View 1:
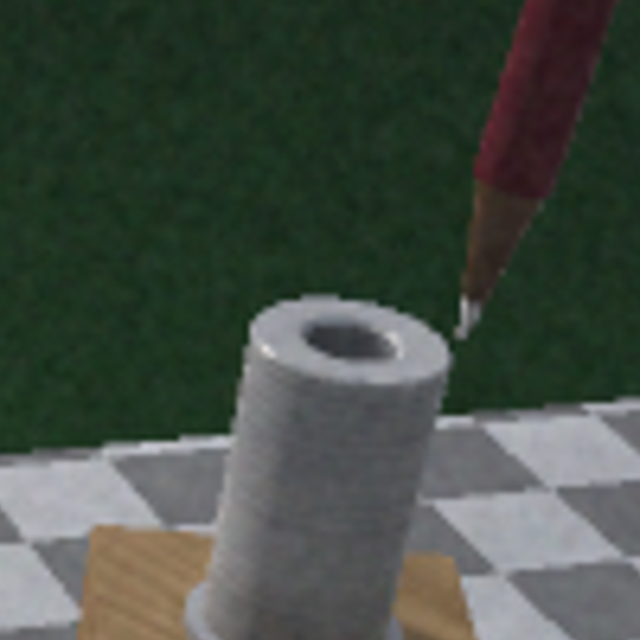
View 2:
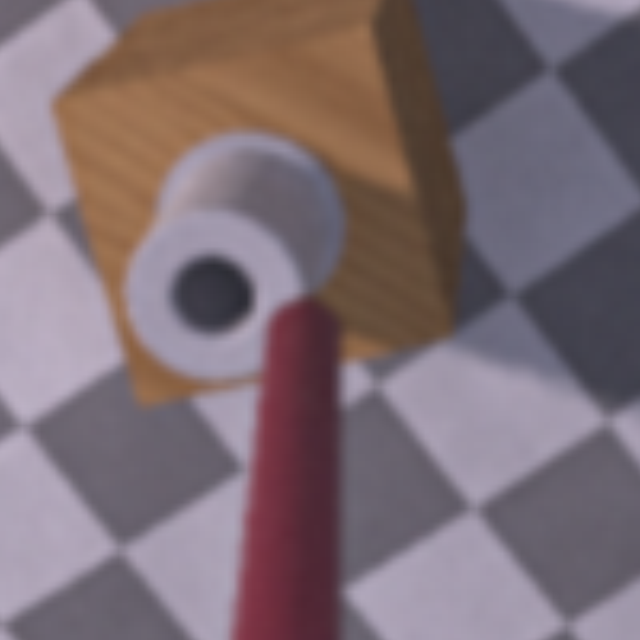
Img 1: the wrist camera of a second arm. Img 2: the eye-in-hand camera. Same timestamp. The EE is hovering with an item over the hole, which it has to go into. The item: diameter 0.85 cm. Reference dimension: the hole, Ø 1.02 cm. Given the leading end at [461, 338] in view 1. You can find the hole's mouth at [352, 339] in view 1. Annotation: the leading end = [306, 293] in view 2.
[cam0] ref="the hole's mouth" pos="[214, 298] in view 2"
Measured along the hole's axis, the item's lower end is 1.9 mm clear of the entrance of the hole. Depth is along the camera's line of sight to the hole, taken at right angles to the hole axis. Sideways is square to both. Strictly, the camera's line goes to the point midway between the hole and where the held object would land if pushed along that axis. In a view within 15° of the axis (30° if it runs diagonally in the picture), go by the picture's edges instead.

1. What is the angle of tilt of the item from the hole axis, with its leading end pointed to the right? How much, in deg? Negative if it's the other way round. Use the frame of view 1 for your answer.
-5
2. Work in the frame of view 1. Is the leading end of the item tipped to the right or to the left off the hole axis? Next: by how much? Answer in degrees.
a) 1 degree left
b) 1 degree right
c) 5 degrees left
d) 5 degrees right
c
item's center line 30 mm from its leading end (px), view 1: [555, 52]
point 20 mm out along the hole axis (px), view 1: [390, 152]
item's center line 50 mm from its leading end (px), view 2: [298, 431]
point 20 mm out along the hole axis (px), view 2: [189, 349]
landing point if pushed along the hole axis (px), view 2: [307, 288]
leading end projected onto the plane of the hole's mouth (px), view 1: [457, 355]
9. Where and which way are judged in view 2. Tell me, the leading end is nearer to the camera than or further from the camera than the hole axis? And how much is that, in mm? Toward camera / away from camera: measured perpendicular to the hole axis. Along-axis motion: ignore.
nearer, 5.7 mm
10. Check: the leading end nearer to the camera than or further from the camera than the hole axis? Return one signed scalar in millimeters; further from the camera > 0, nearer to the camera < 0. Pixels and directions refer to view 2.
-5.7
